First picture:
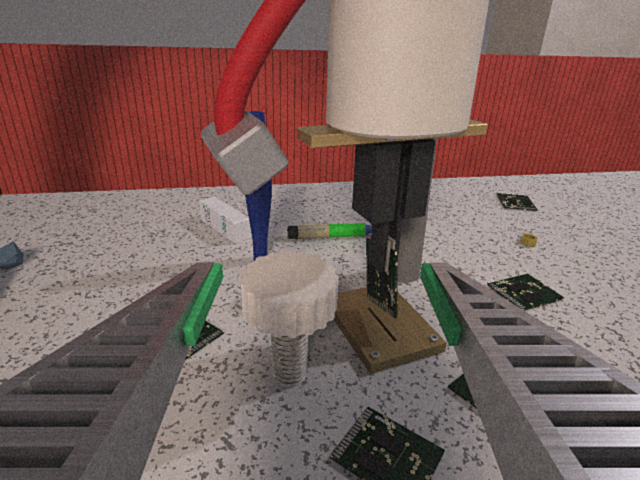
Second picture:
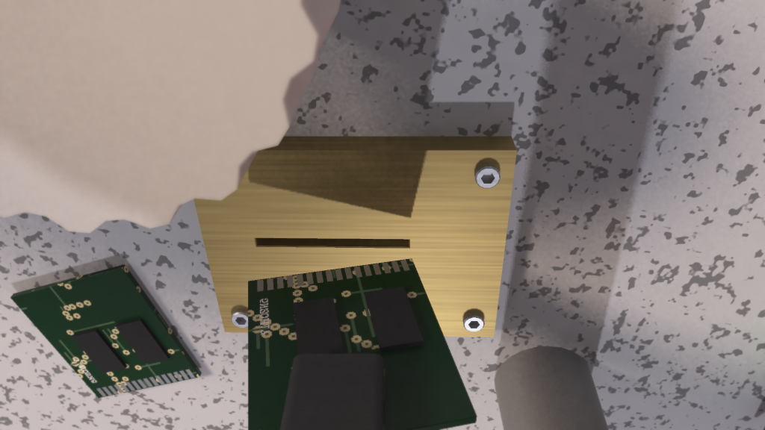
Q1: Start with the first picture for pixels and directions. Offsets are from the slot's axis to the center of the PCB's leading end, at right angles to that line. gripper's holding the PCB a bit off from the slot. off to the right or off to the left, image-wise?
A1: to the left
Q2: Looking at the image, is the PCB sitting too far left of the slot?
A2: Yes
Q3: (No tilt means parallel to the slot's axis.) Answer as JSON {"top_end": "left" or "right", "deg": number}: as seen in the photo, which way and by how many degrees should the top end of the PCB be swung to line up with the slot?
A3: {"top_end": "right", "deg": 7}
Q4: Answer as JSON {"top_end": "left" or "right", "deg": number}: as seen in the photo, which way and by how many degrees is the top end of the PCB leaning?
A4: {"top_end": "left", "deg": 7}
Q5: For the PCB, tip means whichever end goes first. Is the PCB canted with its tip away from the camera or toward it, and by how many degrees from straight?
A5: Tip toward the camera, 12°
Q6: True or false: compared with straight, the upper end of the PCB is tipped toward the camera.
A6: False
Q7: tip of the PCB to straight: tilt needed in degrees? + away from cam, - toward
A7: +12°
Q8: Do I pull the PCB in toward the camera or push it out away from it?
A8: Pull it in toward the camera, 0.9 mm.
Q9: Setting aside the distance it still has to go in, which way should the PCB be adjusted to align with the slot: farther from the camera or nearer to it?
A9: Nearer
